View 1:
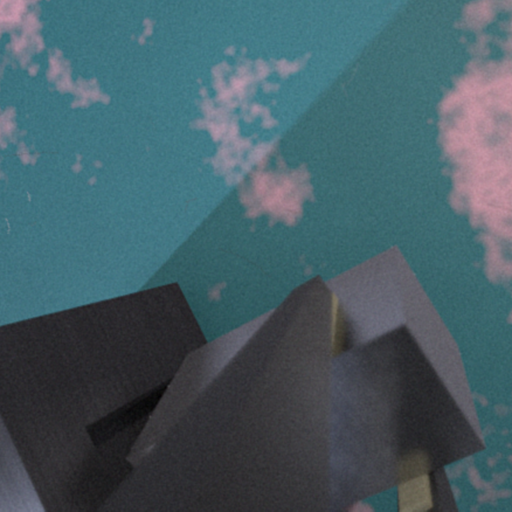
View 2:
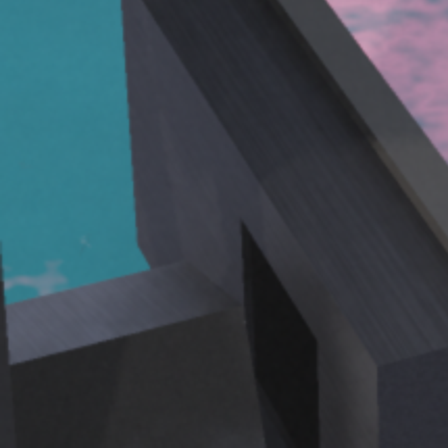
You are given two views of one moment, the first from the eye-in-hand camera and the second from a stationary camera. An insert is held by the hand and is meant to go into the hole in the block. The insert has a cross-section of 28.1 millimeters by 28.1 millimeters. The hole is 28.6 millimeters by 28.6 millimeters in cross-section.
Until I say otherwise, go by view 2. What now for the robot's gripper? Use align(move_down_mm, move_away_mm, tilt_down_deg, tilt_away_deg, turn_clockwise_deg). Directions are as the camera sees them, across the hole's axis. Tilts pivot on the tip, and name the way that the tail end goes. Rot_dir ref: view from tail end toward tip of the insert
align(0.0, -0.2, 1, -1, 22)

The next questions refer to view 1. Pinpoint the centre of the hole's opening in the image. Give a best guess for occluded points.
[175, 460]

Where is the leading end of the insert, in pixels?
[205, 445]

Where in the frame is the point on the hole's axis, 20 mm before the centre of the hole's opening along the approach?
[253, 421]

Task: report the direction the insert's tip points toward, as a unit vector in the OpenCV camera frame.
[-0.87, 0.47, 0.19]

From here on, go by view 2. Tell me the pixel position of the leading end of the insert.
[229, 375]

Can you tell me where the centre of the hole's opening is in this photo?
[280, 361]

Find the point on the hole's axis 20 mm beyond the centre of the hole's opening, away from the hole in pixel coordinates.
[146, 398]

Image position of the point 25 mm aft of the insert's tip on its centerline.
[56, 421]

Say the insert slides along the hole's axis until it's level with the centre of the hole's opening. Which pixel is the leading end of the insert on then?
[280, 361]

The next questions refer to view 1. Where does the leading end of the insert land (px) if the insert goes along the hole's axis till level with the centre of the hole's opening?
[176, 460]
